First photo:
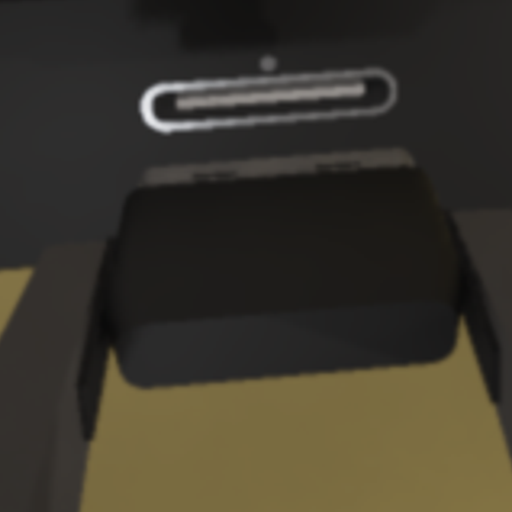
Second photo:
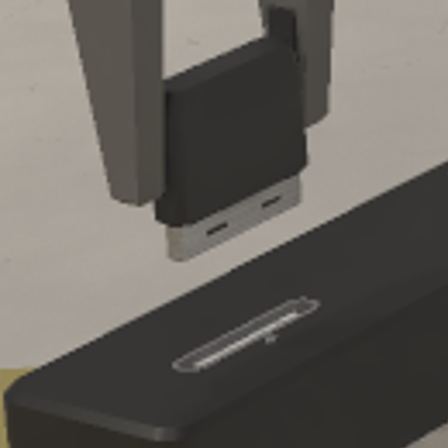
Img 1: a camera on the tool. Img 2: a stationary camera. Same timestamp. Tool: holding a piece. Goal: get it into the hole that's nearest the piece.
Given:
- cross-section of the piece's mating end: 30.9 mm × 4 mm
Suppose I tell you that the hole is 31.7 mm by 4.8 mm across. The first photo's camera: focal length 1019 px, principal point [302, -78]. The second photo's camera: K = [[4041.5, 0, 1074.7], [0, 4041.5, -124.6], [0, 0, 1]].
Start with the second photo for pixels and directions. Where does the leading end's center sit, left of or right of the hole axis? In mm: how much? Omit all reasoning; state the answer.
0.3 mm left
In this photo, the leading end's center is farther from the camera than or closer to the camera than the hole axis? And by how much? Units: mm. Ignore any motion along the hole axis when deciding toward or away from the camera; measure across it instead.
0.1 mm farther
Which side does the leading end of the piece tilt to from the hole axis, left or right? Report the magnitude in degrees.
0 degrees
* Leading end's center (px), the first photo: [276, 173]
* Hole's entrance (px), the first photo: [270, 99]
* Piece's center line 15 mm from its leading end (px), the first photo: [282, 248]
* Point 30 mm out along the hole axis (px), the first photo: [279, 225]
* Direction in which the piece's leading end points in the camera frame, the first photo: [-0.06, -0.26, 0.96]
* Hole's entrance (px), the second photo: [247, 334]
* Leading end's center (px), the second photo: [236, 230]
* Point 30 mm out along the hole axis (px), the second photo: [232, 167]
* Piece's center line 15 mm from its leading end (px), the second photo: [228, 145]
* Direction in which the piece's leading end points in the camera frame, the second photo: [0.02, 0.96, 0.29]
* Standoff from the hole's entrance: 18.8 mm
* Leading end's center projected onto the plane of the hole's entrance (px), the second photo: [245, 334]
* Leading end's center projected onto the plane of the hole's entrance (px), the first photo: [271, 101]
